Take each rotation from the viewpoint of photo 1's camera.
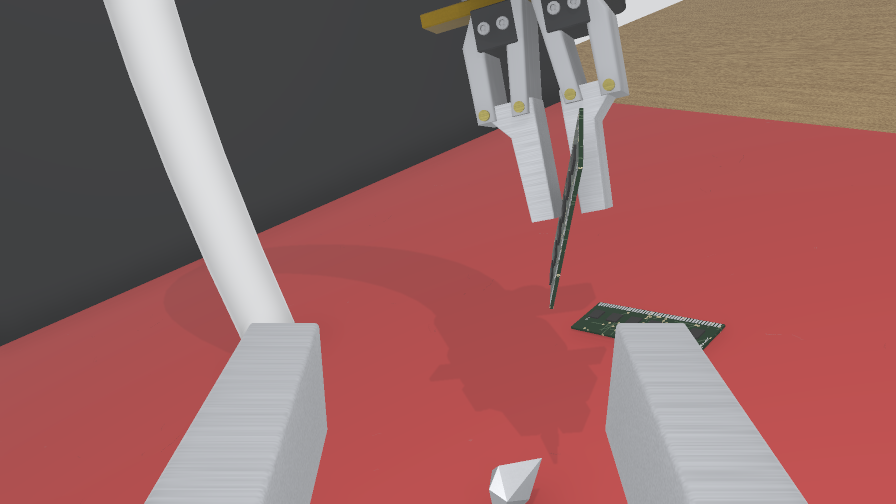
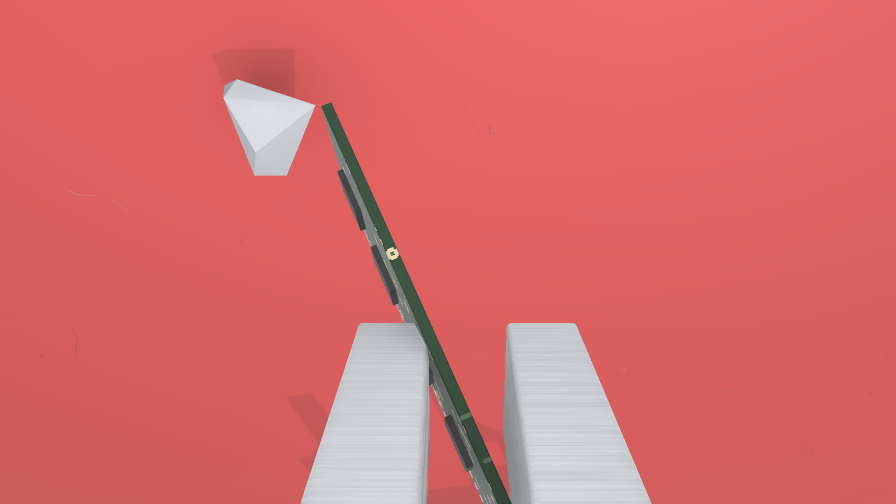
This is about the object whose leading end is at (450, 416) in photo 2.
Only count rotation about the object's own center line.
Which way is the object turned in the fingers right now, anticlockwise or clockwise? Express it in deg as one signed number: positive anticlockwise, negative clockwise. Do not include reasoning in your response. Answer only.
-24
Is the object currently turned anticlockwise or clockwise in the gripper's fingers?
Clockwise
